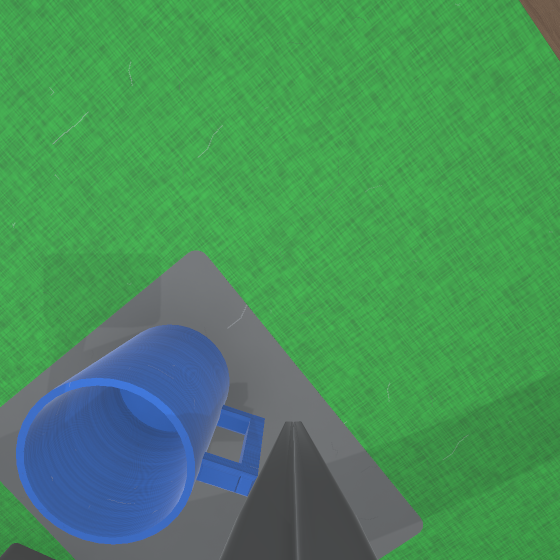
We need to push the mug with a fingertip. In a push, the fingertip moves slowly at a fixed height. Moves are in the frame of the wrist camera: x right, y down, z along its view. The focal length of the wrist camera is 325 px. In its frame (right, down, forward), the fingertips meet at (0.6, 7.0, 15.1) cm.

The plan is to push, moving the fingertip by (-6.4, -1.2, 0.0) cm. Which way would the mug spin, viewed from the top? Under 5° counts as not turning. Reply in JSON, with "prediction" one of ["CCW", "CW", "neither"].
{"prediction": "CCW"}

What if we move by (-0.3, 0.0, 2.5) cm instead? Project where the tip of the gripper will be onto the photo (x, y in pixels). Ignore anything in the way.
(285, 409)

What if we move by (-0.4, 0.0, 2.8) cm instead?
(285, 407)
